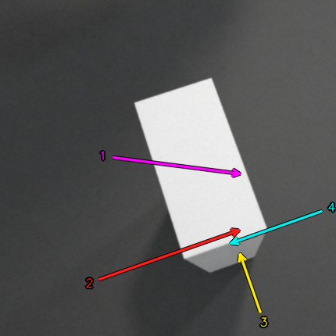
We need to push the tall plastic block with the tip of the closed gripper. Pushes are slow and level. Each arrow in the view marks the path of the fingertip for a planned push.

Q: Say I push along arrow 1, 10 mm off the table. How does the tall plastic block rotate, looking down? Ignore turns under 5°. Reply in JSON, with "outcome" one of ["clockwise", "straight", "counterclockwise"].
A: {"outcome": "clockwise"}
